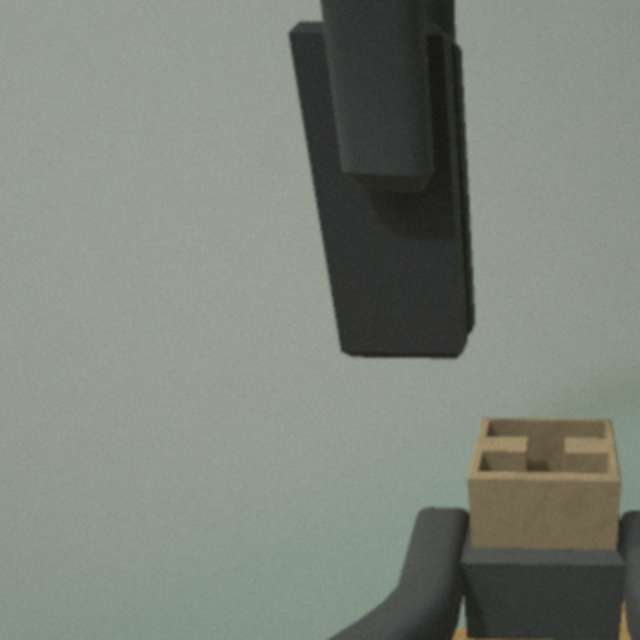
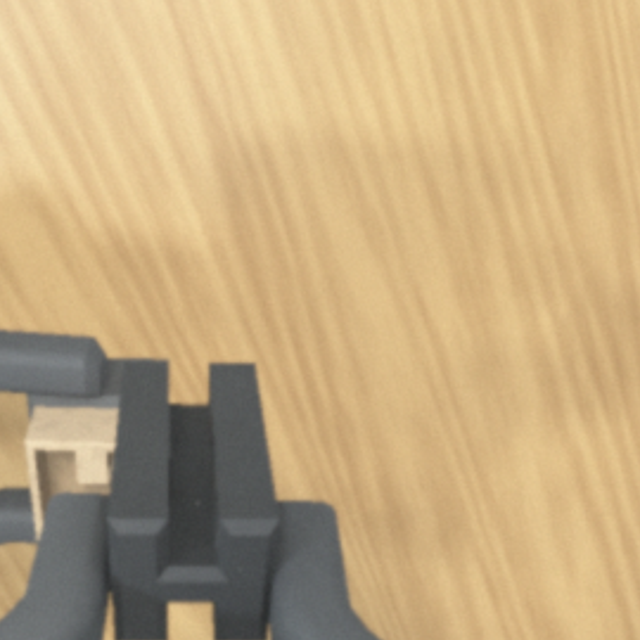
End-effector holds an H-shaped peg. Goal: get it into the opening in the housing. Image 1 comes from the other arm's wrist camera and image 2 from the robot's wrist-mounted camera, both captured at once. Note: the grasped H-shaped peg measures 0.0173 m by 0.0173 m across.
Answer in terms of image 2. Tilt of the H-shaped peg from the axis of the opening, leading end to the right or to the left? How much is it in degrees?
left, 1 deg
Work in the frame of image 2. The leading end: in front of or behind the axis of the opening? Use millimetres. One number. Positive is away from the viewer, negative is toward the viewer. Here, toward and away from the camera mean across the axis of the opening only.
-22.0
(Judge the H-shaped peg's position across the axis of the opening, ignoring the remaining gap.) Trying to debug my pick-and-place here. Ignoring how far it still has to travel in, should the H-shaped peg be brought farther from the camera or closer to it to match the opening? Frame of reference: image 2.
Farther
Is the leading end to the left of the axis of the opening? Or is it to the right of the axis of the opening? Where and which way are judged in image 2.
right
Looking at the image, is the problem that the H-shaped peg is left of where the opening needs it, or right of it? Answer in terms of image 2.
It's right of it.
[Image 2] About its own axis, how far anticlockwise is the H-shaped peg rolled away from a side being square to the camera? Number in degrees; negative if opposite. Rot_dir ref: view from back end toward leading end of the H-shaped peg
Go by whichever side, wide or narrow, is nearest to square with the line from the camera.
-2
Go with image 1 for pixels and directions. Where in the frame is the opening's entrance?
(545, 444)
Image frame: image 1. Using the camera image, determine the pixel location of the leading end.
(413, 344)
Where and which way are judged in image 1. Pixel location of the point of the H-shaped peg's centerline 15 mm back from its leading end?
(402, 234)
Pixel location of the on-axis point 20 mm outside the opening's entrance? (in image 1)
(547, 294)
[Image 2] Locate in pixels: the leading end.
(188, 416)
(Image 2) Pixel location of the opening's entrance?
(93, 497)
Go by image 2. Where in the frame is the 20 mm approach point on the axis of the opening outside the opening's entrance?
(80, 577)
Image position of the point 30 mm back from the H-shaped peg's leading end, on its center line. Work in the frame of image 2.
(191, 550)
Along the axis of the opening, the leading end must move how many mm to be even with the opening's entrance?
9.3 mm
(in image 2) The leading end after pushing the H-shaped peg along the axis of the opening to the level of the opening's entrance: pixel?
(189, 384)
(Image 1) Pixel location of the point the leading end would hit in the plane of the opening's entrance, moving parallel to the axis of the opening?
(420, 403)
